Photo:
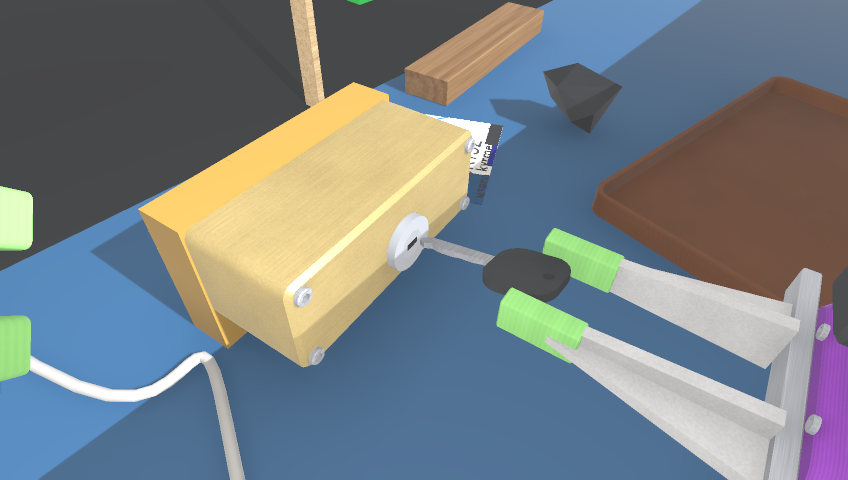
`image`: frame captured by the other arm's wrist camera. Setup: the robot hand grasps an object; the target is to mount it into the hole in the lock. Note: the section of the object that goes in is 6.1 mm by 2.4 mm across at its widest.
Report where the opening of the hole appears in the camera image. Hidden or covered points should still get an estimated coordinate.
(412, 243)
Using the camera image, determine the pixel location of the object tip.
(421, 240)
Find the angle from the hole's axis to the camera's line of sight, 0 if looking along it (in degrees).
66.0
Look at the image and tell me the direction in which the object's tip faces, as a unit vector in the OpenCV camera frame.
[-0.82, -0.26, 0.51]
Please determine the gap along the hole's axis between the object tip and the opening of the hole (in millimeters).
3
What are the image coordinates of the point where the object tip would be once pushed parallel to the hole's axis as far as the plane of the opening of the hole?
(415, 238)
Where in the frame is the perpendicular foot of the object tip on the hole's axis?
(418, 246)
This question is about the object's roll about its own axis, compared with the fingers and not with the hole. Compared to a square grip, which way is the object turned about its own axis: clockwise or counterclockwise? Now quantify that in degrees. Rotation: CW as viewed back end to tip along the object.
Hard to tell from this view: probably between 23.0° clockwise and 8.0° counterclockwise. I'd look again from closer, or from another side.
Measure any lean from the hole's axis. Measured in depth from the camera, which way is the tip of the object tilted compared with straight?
Away from the camera
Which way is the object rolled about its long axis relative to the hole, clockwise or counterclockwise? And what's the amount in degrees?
Unclear from this view: probably between 37.0° clockwise and 7.0° clockwise. A closer look or another angle would help.
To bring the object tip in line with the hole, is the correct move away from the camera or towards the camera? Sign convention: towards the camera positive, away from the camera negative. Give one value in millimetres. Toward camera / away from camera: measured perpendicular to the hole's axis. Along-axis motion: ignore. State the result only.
0
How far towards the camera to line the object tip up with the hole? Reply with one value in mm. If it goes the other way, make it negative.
0
